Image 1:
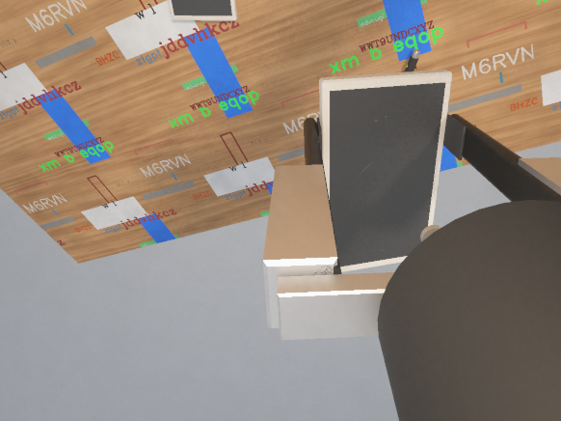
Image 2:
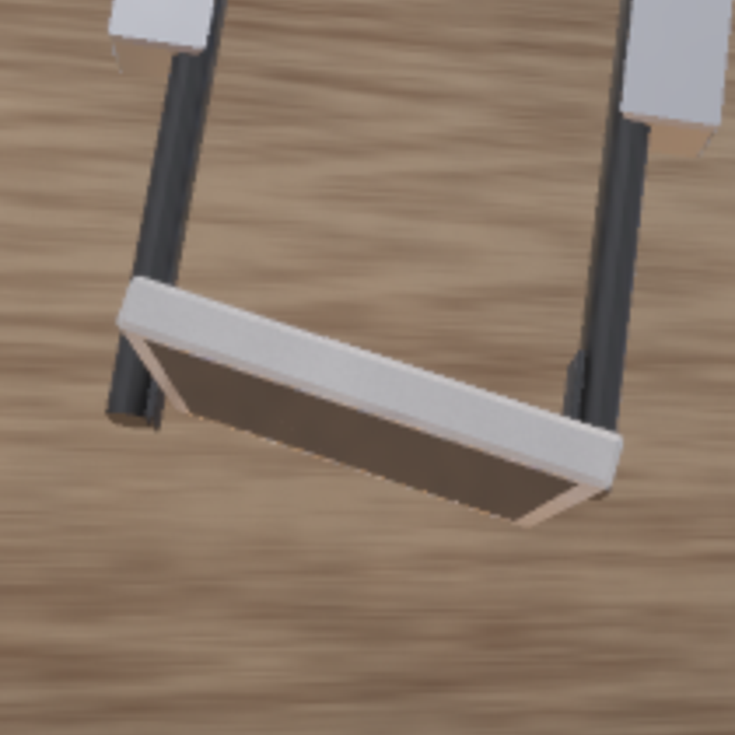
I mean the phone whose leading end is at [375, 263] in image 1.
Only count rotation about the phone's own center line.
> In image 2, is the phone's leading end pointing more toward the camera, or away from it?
toward
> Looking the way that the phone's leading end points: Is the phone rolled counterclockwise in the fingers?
yes
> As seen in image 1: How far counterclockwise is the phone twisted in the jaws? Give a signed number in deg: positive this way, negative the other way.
9
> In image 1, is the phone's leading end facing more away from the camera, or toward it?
away
